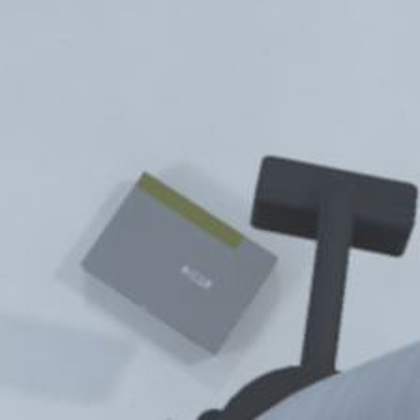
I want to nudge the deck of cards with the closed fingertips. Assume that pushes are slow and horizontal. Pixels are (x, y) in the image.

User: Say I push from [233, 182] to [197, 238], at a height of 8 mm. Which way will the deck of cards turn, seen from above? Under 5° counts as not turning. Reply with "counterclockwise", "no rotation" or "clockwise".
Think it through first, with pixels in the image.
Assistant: In the image, it goes mostly down.
The center of mass is at [179, 263].
The push's line passes through the center of mass.
Pushing down, through the center of mass, slides it with almost no turn.
Answer: no rotation
